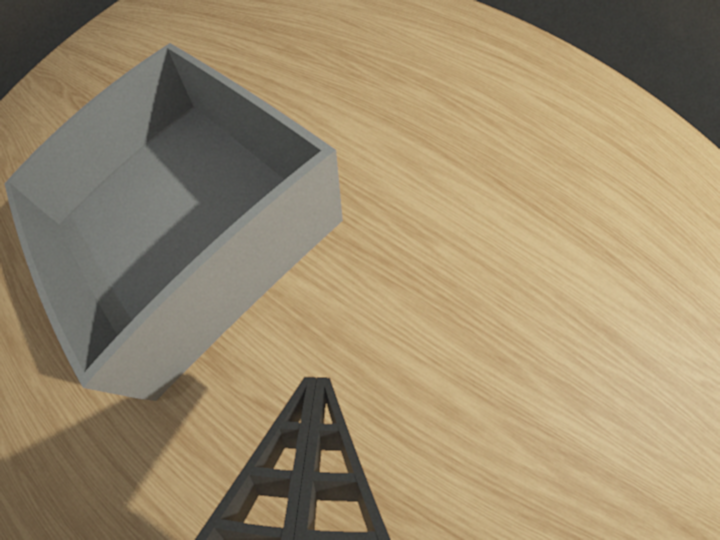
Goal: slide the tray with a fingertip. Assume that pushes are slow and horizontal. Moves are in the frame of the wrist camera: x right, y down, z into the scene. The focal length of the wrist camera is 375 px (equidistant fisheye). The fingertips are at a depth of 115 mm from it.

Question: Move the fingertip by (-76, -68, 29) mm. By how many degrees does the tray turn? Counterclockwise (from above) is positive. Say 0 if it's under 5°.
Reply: 0

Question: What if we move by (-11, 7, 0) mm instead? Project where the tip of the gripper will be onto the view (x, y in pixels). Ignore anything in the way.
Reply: (283, 404)

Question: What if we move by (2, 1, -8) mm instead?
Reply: (320, 398)
